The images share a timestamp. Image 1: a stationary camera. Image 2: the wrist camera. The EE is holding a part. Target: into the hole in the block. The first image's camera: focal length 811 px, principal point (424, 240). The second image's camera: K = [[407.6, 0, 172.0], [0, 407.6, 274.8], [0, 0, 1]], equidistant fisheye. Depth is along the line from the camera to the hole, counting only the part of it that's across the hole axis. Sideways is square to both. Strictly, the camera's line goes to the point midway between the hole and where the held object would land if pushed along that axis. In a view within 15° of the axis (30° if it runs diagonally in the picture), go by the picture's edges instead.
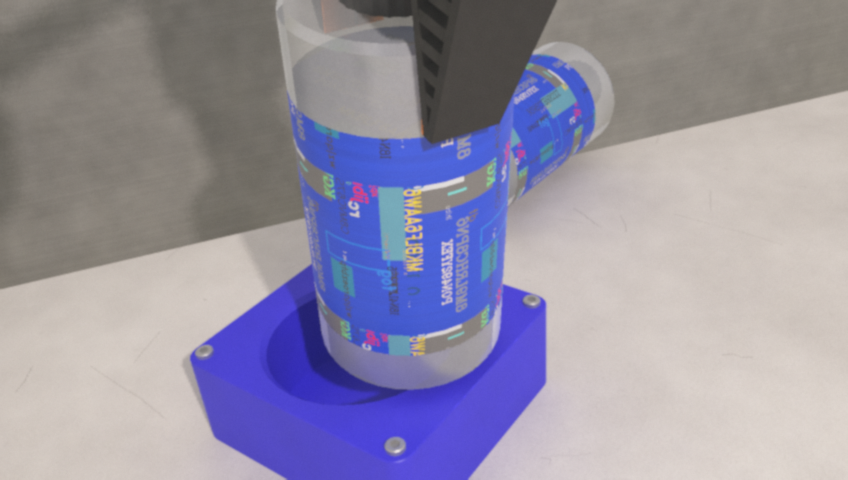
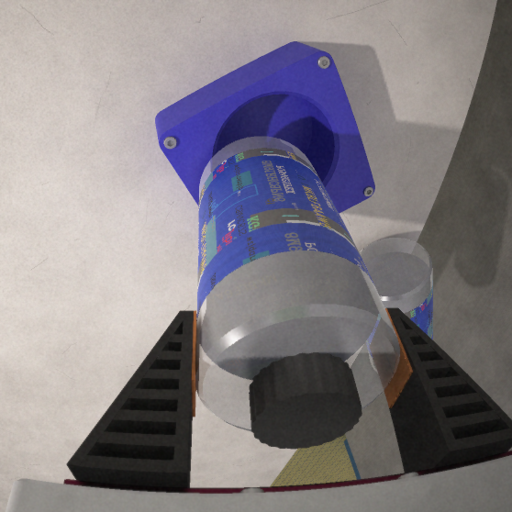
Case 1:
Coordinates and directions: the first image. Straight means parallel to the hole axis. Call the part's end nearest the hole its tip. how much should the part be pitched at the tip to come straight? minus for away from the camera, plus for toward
+8°
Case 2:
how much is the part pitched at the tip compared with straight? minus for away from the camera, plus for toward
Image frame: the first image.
-8°
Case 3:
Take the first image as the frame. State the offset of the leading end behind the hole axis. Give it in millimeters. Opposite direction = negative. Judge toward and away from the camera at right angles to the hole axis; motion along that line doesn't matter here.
-5.5
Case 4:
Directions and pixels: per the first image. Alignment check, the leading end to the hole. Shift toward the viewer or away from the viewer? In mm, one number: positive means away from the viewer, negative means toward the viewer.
5.5
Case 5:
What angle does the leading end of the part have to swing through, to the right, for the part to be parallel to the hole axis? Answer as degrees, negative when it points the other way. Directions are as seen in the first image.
3
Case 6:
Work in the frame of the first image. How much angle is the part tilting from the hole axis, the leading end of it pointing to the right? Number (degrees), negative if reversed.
-3
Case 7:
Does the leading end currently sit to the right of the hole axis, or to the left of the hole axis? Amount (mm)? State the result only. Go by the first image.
right, 18.1 mm
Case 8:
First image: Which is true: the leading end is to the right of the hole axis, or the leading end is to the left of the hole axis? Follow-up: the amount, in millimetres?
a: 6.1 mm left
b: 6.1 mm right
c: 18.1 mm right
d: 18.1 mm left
c
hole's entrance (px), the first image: (357, 335)
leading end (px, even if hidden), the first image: (411, 323)
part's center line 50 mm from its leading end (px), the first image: (406, 203)
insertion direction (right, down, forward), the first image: [0.08, 0.84, 0.53]
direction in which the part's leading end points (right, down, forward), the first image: [0.02, 0.76, 0.64]
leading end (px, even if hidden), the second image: (258, 190)
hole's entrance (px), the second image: (278, 156)
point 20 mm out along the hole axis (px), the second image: (292, 173)
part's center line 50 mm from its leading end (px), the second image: (273, 249)
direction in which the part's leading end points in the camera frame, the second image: [0.06, -0.63, 0.78]
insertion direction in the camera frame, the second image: [-0.09, -0.63, 0.77]
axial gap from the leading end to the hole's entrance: 6.1 mm
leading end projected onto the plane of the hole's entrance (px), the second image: (255, 185)
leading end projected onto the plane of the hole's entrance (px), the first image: (412, 338)
